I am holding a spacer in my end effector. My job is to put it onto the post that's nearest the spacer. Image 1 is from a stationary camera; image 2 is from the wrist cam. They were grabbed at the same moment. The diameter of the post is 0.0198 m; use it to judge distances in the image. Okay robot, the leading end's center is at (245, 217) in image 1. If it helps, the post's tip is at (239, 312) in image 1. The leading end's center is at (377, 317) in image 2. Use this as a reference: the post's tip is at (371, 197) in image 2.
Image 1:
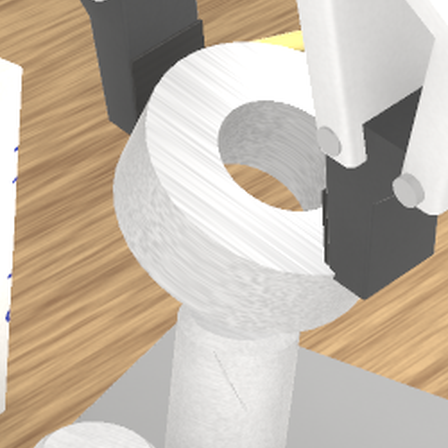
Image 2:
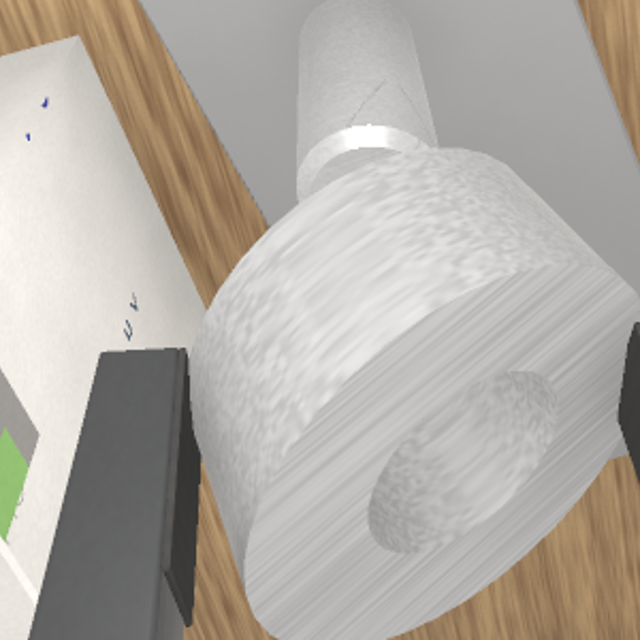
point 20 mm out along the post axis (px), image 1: (252, 205)
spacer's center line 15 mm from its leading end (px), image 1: (279, 160)
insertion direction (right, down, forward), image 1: [-0.04, 0.82, 0.56]
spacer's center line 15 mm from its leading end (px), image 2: (459, 449)
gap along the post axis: 17.5 mm
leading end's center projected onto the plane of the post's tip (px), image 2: (366, 200)
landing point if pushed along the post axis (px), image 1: (235, 310)
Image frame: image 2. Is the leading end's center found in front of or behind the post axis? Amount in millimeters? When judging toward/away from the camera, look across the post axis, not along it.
behind, 0.3 mm
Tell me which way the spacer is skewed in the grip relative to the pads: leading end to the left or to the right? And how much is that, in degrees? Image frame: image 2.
left, 23 degrees
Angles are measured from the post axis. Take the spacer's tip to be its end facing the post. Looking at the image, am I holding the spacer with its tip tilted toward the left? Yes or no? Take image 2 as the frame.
Yes
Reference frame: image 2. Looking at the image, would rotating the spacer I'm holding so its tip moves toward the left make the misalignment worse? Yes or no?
Yes
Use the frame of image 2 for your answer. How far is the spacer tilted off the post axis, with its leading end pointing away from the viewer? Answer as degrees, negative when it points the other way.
-4
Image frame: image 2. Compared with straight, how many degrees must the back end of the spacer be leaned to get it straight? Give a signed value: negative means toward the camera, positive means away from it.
-4°
